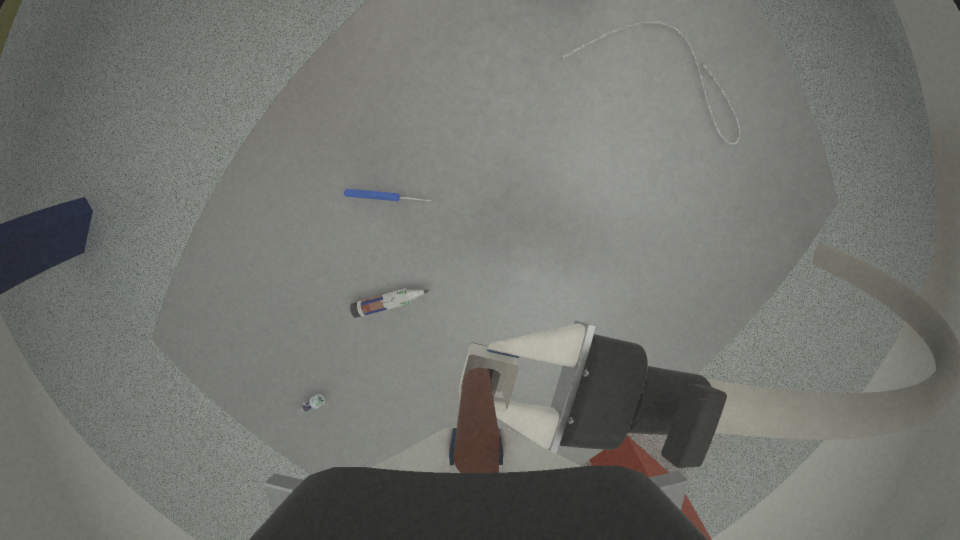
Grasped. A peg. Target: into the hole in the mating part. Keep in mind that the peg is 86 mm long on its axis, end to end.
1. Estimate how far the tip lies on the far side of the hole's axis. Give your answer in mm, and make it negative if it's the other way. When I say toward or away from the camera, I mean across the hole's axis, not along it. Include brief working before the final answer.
Tip at [479, 383], hole at [488, 384]
Gap along the axis ≈ 10.1 mm
Pushed straight in, it lands at [479, 378]
Its miss has a component of 6.0 px toward the camera
Scale that way ≈ 1.61 px/mm
Offset = 6.0 / 1.61 = 3.7 mm
Final answer: -3.7
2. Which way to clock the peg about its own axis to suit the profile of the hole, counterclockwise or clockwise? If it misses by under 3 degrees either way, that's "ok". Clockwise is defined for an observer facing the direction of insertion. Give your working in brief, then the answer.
Across its tip, its midline runs from [466, 383] to [492, 383]
Matched to the hole, that would run from [466, 380] to [492, 386]
So it's rolled about 15° counterclockwise
Final answer: clockwise
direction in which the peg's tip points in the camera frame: [-0.01, 0.03, 1.00]
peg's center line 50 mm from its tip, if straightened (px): [480, 416]
